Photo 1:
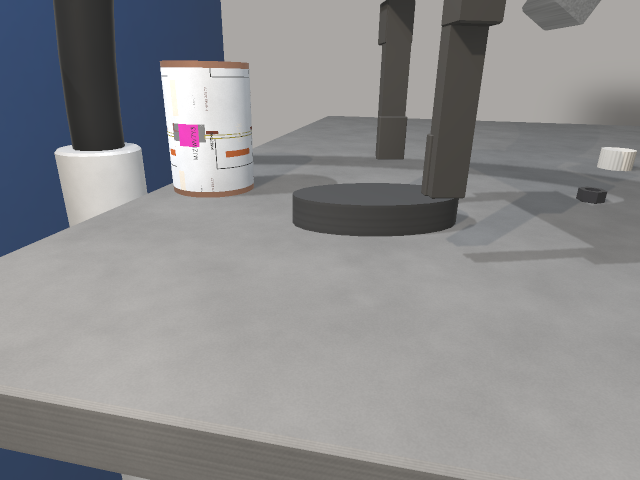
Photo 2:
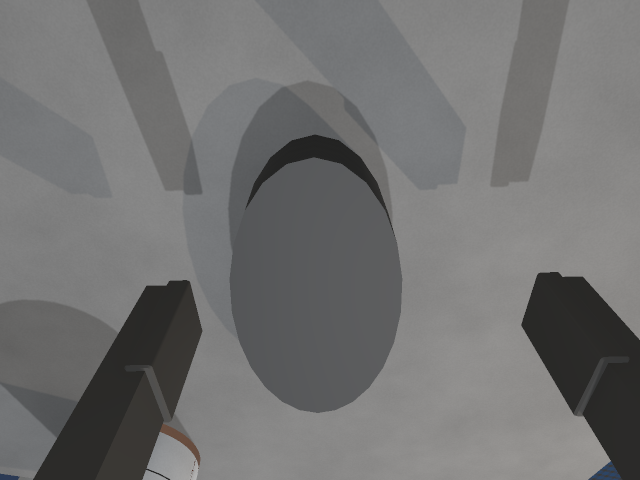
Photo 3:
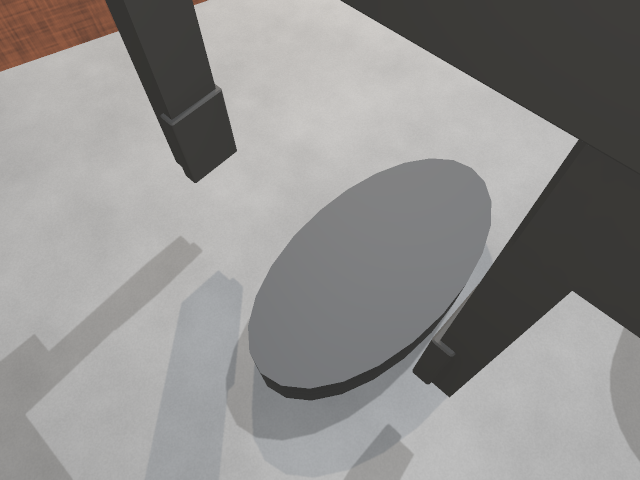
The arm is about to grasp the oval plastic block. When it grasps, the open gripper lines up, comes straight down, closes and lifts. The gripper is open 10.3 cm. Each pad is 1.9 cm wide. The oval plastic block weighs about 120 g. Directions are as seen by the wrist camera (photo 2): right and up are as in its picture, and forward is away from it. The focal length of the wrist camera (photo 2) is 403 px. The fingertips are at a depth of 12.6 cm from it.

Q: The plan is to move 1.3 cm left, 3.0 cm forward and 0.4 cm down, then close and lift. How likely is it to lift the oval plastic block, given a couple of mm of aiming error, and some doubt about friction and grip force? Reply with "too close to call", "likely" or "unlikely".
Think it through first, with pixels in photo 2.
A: Open fingertips: [187, 304] and [455, 299]
Their height above the table: 1.6 cm
Way in: clear.
The fingers overlap it by 0.5 cm from their tips.
Width at the pads: 6.2 cm
Once gripped, the pads press on it head-on.
Weight: about 120 g
Center of mass: [316, 293], 0.1 cm horizontally from the middle of where it's gripped
The pads can hold that.
Answer: likely

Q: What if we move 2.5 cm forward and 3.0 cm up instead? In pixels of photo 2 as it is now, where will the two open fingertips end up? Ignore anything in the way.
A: [217, 215] and [493, 208]

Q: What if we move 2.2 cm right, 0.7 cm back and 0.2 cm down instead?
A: [265, 316] and [617, 309]

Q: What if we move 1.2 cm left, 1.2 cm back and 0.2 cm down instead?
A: [139, 319] and [506, 312]

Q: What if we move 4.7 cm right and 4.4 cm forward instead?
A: [338, 289] and [585, 284]

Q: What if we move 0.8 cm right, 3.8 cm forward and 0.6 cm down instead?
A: [245, 306] and [499, 301]
